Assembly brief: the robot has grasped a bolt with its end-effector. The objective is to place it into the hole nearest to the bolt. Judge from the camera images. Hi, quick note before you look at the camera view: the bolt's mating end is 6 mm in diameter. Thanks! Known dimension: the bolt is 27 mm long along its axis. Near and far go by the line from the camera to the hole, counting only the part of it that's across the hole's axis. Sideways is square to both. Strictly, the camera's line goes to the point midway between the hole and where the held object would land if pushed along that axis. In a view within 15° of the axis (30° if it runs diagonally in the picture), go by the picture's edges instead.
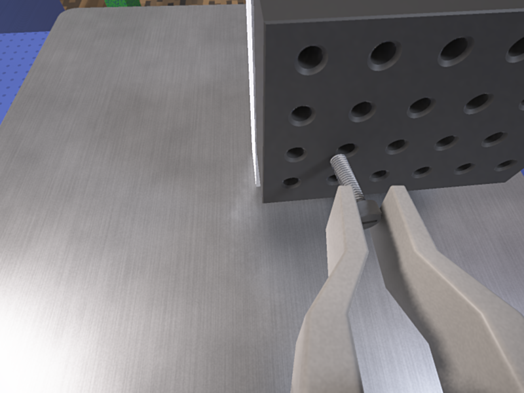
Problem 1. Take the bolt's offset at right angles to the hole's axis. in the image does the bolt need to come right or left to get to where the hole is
right
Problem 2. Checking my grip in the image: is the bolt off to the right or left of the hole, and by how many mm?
Left, 3.9 mm
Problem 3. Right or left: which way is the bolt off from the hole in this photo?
It's off to the left.
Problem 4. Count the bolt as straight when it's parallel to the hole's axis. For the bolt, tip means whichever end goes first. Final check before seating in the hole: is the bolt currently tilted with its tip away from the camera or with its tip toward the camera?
It is tilted with its tip 2° away from the camera.
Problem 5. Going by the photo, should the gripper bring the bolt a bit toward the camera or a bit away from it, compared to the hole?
A bit toward the camera, 1.7 mm.
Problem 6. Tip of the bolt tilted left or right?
Left
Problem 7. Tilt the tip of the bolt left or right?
Right
